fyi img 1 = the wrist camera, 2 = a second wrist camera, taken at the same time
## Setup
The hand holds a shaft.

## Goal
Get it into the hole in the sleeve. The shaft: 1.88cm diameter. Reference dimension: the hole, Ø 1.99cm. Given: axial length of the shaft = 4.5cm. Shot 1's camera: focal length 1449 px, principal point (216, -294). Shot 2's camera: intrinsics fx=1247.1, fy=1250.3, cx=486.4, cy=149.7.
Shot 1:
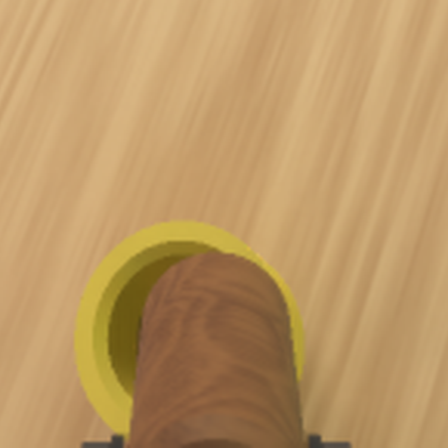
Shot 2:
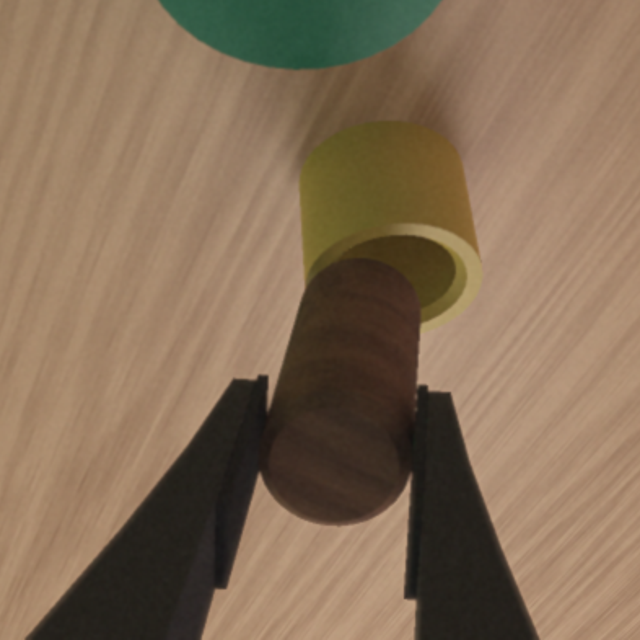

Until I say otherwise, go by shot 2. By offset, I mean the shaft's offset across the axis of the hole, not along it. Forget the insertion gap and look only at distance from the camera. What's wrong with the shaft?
Too far from the camera.
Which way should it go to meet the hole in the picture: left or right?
Right
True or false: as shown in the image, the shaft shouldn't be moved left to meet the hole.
True
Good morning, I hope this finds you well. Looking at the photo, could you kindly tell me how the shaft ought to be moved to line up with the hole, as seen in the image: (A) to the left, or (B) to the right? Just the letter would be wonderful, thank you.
B
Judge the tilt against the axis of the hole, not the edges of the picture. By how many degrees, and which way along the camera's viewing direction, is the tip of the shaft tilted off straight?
28° away from the camera
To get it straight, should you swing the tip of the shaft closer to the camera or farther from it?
closer
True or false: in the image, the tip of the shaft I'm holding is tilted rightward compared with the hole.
True
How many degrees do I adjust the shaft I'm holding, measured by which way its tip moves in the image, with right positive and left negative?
-6°
